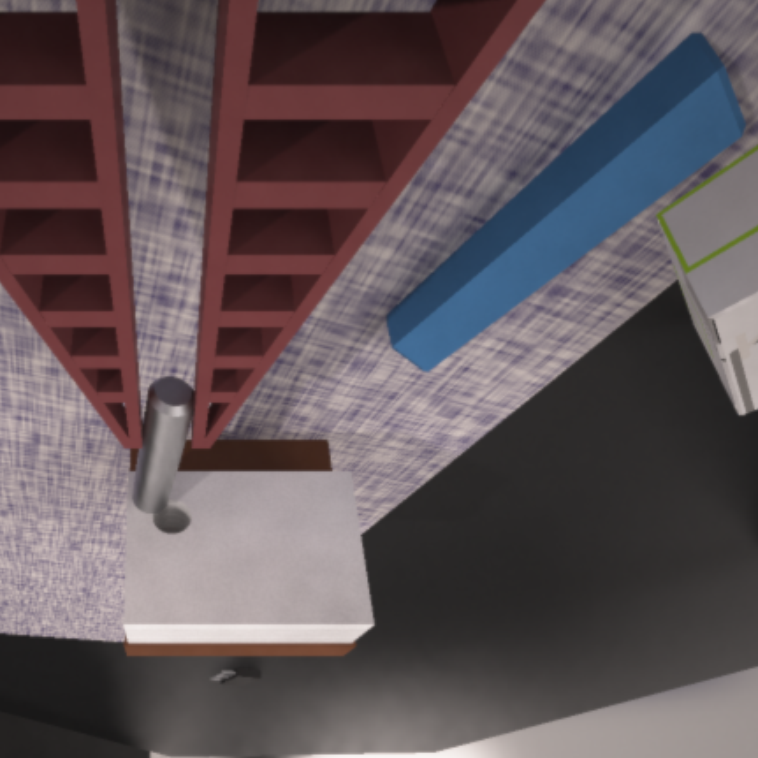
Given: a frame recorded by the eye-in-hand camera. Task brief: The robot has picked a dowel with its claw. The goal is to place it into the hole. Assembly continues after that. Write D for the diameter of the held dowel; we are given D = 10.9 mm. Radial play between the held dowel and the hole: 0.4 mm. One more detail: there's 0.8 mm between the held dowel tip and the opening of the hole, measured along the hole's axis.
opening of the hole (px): [172, 516]
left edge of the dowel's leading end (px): [136, 499]
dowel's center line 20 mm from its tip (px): [159, 456]
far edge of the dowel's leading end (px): [149, 489]
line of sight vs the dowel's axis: 34 degrees
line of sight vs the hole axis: 33 degrees
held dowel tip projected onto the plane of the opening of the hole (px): [149, 502]
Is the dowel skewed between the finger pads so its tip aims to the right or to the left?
left
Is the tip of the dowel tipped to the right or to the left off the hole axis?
left
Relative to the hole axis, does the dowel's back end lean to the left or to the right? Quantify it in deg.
right, 9 degrees
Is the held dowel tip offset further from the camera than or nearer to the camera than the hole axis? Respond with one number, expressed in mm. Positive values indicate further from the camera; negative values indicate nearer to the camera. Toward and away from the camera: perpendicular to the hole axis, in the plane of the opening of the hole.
5.2
